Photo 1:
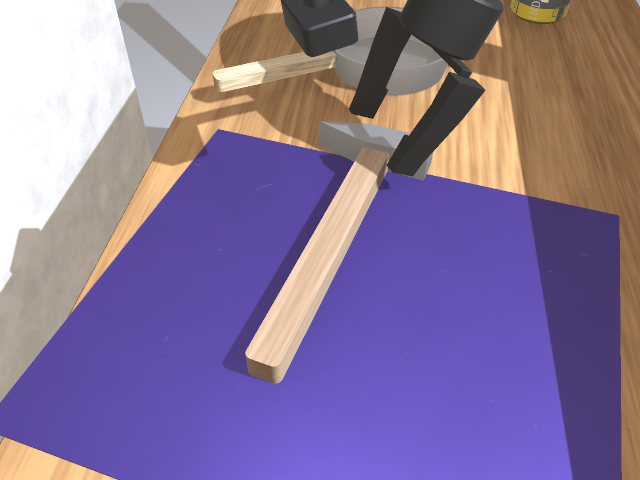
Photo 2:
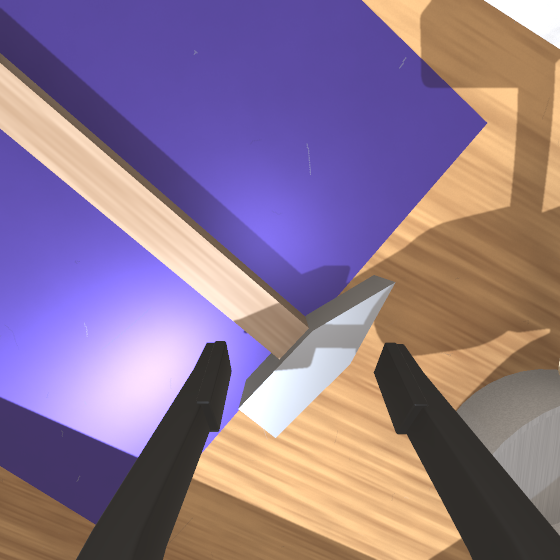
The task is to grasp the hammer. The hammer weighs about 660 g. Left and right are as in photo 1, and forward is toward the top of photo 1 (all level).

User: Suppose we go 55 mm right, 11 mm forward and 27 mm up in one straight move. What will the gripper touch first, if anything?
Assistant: Nothing
